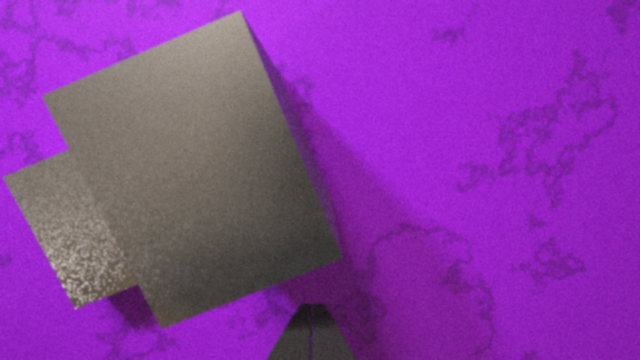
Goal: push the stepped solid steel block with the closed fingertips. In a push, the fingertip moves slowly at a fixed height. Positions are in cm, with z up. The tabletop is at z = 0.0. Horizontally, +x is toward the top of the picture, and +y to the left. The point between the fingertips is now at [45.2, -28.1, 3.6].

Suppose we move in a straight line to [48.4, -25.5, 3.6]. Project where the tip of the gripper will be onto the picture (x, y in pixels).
[227, 224]

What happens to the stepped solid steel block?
It slides along with almost no turn.

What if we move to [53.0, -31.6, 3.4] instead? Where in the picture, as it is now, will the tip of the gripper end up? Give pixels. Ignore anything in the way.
[431, 69]

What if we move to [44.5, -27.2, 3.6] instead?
[284, 345]
